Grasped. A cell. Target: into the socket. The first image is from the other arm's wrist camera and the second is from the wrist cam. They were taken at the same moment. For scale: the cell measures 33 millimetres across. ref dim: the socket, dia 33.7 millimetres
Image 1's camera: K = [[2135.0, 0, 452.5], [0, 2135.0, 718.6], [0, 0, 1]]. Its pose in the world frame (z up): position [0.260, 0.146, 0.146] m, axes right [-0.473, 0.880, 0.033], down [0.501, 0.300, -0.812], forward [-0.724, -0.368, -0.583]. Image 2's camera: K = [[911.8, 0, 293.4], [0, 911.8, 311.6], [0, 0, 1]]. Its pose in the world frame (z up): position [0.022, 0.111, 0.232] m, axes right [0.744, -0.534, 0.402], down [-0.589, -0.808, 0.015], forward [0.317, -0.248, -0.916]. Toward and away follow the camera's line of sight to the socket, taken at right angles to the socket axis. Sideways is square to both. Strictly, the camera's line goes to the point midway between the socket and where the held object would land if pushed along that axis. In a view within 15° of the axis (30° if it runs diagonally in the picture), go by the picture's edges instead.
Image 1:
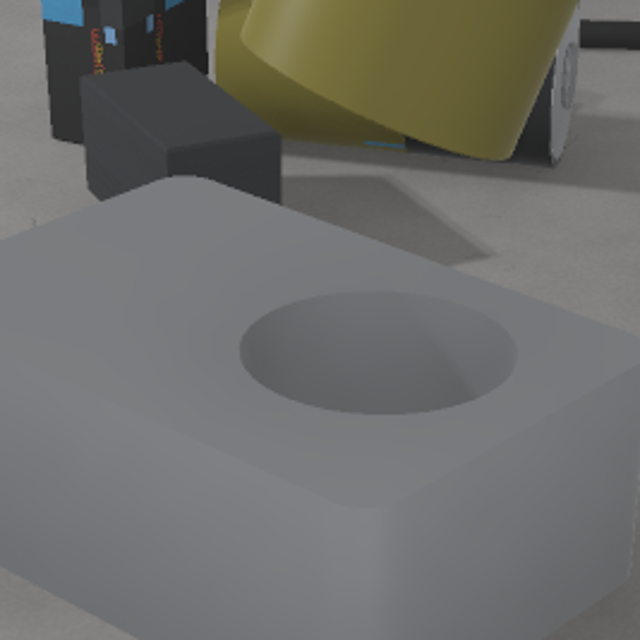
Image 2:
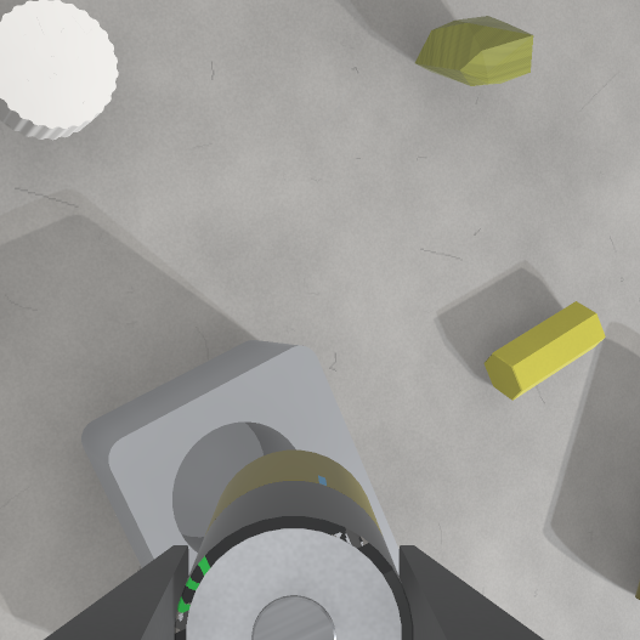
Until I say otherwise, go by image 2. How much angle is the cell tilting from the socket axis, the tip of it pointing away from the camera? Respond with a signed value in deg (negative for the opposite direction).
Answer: 21
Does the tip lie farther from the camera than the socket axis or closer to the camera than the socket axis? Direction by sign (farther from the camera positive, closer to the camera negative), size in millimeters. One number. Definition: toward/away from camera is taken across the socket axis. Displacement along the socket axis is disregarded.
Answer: 1
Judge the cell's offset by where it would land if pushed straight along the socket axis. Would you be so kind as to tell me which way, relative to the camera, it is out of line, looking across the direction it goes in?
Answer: Away from the camera
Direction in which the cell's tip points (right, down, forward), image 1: [-0.40, 0.83, 0.40]
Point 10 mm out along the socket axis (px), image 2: [257, 502]
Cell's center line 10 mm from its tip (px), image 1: [411, 12]
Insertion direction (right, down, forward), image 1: [-0.03, 0.81, 0.58]
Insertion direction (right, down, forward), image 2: [-0.40, -0.02, 0.92]
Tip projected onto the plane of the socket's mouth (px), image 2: [241, 499]
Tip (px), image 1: [376, 97]
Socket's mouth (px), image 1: [378, 349]
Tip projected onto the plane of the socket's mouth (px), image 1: [373, 344]
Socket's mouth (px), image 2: [241, 493]
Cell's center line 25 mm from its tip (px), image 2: [293, 564]
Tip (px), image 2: [293, 530]
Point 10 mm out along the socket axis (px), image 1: [379, 272]
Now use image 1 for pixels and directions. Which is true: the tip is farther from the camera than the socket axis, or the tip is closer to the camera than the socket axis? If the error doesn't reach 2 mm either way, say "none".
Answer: none
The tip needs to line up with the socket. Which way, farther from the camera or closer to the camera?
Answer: Closer
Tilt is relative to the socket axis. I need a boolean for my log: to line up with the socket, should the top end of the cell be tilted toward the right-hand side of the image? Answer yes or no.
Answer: no
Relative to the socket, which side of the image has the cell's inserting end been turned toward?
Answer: Left
